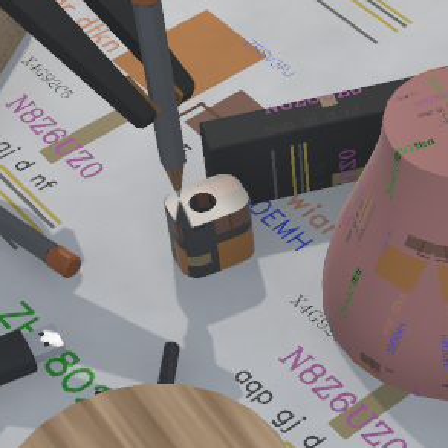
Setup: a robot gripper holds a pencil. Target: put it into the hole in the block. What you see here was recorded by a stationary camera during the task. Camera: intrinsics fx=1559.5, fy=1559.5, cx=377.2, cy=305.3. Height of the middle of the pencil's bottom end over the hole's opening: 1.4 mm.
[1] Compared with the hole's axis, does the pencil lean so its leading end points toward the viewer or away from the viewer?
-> away
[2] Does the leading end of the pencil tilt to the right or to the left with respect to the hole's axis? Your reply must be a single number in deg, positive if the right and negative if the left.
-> +1
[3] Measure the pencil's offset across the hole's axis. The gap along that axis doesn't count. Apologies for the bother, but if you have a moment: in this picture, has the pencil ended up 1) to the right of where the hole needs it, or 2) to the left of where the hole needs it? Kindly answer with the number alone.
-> 2
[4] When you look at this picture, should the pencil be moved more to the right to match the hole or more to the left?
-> right
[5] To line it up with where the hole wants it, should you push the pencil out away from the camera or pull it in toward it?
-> Pull in
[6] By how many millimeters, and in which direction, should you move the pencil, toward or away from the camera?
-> 3 mm toward the camera
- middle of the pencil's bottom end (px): (179, 196)
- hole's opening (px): (202, 202)
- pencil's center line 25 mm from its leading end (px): (171, 151)
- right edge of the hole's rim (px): (216, 200)
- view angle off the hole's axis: 45°
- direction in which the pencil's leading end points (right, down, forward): [0.01, 0.61, 0.80]
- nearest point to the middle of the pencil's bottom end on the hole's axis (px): (201, 199)
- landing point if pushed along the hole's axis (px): (179, 199)
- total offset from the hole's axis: 9 mm
